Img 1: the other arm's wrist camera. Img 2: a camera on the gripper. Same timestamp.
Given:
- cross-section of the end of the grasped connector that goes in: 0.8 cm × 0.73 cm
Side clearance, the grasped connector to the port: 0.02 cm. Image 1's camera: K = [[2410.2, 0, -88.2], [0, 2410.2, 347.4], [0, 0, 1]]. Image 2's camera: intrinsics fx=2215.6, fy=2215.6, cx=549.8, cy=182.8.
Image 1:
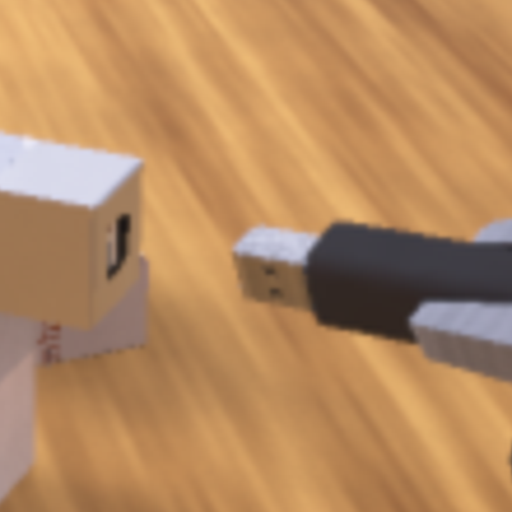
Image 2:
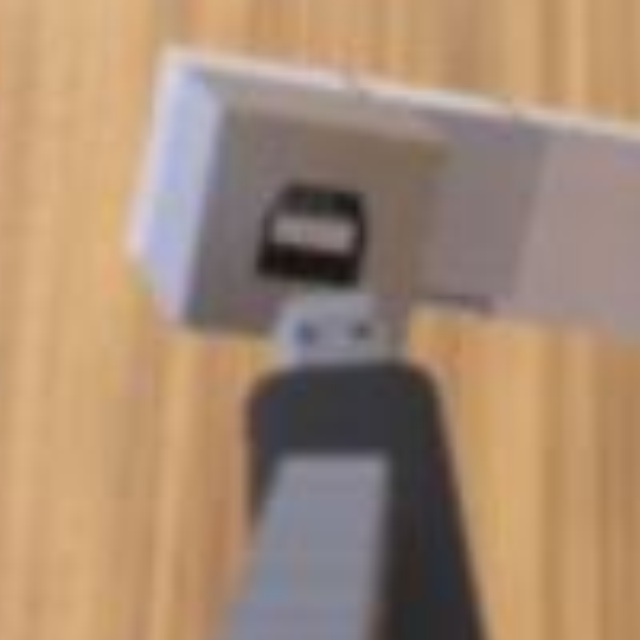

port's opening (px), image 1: [118, 244]
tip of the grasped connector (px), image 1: [250, 258]
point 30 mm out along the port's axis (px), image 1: [328, 284]
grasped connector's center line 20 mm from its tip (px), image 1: [382, 282]
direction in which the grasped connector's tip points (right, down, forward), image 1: [-0.76, -0.18, 0.63]
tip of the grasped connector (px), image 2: [332, 338]
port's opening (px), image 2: [315, 235]
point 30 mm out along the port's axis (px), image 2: [417, 353]
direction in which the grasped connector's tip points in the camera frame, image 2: [-0.15, -0.44, 0.89]
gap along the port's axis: 19.8 mm
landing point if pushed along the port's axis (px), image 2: [273, 261]
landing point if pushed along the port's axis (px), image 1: [112, 232]
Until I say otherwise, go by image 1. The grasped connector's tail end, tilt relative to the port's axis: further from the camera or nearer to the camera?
nearer
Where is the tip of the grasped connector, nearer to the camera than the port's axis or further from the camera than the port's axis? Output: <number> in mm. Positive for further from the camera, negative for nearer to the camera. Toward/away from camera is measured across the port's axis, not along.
-3.5
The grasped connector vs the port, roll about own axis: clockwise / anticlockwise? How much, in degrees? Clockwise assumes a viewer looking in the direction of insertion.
16 degrees anticlockwise
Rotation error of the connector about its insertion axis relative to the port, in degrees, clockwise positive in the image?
-16
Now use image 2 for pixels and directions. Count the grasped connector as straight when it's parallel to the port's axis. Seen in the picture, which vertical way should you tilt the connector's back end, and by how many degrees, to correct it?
Up, 12°
